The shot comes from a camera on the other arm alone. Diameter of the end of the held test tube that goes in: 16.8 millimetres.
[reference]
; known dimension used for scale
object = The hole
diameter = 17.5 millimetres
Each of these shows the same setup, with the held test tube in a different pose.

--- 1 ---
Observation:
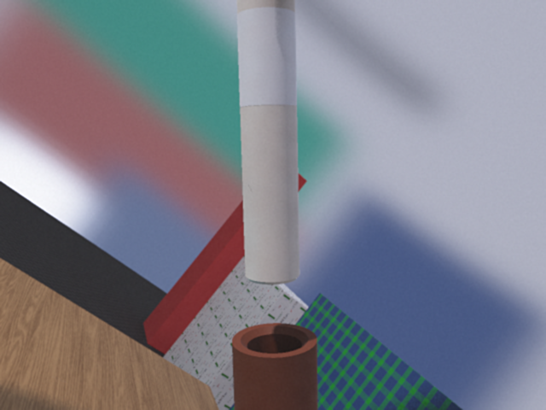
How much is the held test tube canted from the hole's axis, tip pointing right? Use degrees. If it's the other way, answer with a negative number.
0.0
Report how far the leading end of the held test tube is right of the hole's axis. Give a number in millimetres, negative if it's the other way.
0
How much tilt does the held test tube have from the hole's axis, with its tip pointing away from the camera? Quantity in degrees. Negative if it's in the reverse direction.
0.0
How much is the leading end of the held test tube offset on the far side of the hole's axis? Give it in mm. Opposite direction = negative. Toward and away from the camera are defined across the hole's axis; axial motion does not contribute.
0
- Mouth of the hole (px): (274, 338)
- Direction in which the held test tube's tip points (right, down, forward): [0.02, 0.99, 0.13]

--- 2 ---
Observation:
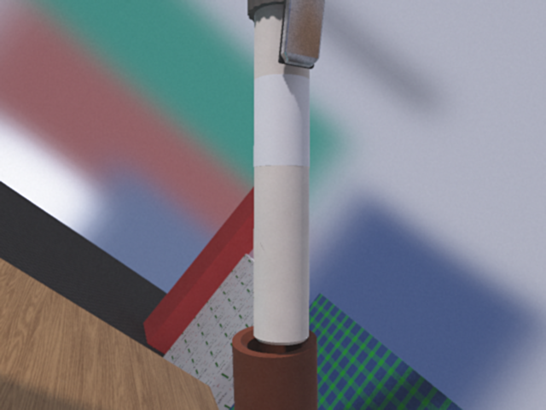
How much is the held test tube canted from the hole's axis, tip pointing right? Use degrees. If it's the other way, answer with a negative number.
-1.4
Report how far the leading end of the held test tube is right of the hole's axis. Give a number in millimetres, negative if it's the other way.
2
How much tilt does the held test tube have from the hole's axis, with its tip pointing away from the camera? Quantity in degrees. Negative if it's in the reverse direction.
-6.6
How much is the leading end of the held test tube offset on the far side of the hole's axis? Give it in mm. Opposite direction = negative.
-5
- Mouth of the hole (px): (274, 338)
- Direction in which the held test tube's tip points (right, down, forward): [0.00, 1.00, 0.01]

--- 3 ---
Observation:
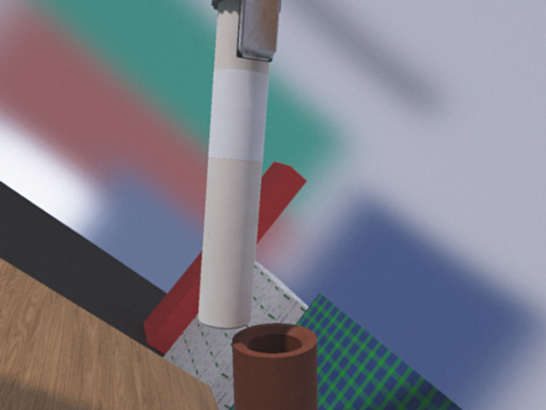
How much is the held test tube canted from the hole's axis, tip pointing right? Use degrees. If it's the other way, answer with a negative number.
-5.8
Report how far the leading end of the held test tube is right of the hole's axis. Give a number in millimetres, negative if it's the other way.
-16
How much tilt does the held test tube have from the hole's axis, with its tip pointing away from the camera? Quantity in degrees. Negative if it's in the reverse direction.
-2.1
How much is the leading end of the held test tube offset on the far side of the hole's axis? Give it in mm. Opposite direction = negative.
5
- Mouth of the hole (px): (274, 338)
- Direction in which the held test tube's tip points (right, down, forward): [-0.08, 0.99, 0.08]

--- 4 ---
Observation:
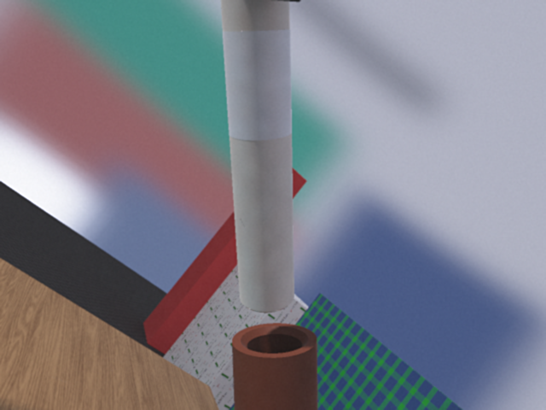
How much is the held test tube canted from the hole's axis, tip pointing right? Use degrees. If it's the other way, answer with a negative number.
0.7
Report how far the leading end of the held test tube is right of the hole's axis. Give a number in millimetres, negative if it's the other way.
-2
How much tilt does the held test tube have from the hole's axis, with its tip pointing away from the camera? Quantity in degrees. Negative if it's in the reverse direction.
14.1
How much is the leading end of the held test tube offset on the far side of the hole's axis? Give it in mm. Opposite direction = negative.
-1
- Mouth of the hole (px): (274, 338)
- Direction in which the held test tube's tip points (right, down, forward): [0.03, 0.93, 0.36]

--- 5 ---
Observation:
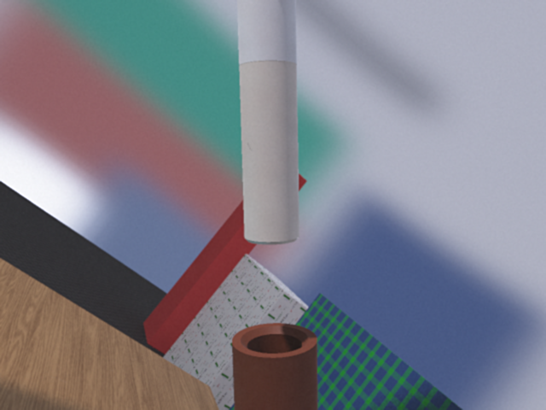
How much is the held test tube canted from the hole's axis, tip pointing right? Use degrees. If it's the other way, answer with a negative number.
0.0
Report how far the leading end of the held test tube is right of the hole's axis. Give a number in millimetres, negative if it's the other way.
0
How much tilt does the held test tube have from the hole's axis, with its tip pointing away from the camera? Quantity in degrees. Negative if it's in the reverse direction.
0.0
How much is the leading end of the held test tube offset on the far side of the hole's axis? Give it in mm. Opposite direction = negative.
0
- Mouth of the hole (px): (274, 338)
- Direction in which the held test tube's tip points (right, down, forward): [0.02, 0.99, 0.13]

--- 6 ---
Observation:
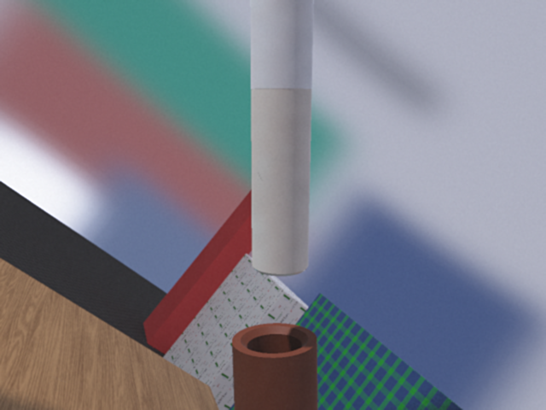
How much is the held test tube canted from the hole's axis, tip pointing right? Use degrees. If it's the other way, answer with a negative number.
-1.6
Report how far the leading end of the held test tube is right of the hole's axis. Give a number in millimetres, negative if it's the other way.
2
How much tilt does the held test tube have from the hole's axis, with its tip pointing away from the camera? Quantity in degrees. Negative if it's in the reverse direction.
4.6
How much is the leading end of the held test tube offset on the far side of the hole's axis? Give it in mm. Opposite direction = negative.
-4
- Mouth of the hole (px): (274, 338)
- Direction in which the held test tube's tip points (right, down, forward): [0.00, 0.98, 0.21]

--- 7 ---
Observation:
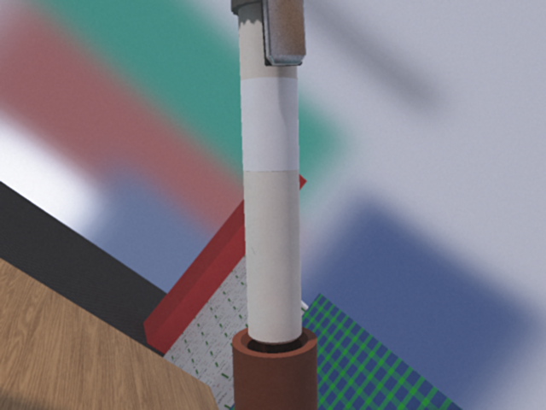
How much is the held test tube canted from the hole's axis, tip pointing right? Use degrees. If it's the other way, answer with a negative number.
0.0
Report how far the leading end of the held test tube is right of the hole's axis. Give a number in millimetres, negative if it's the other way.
0
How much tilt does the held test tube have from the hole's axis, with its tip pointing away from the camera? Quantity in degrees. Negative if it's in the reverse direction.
-0.1
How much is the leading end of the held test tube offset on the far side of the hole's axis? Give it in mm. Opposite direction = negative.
0
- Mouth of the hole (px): (274, 338)
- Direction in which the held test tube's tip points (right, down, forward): [0.02, 0.99, 0.13]

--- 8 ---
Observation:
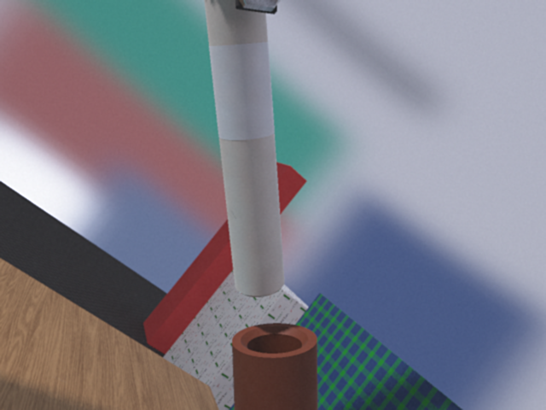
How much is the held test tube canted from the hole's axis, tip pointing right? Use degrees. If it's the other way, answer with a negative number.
2.9
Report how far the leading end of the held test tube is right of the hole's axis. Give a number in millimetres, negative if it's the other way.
-4
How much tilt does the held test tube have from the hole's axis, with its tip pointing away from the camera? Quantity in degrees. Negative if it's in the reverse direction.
12.1
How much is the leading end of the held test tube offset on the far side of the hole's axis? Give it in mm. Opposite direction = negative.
13
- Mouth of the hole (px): (274, 338)
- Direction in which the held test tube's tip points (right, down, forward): [0.07, 0.94, 0.33]
